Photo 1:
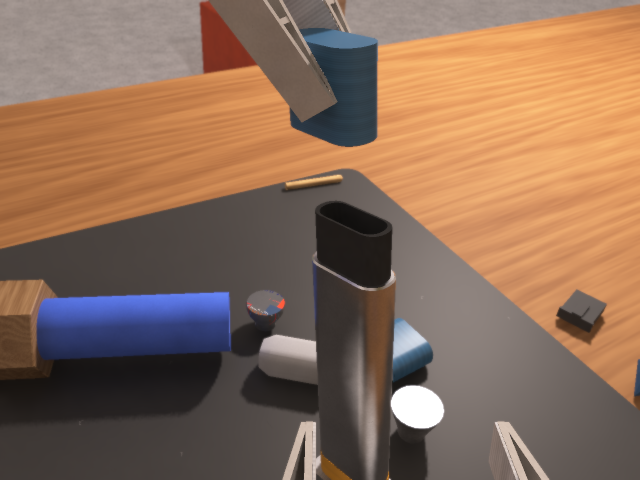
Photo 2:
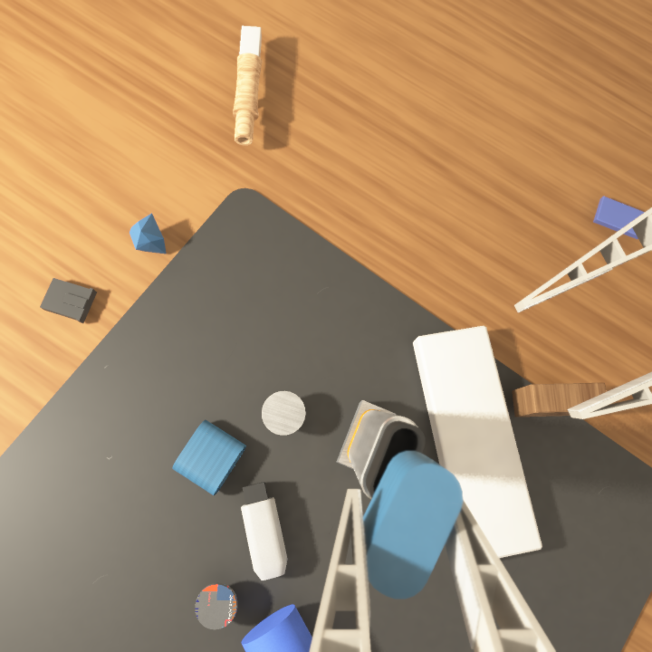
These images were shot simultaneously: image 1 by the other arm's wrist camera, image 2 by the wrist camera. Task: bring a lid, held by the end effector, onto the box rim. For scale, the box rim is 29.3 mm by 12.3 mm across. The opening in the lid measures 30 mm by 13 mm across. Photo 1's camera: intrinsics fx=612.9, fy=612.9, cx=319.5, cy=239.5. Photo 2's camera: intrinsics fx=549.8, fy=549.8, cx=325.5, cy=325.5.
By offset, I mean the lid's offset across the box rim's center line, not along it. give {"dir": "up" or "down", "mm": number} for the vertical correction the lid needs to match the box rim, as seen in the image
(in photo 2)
{"dir": "up", "mm": 8.0}

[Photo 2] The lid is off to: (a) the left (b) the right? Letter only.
a

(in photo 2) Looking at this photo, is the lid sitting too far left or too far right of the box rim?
It's sitting too far left.

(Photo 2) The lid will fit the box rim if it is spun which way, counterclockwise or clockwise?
counterclockwise

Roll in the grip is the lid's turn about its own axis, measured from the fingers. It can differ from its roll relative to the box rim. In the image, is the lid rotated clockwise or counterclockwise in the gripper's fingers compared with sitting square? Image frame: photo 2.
clockwise
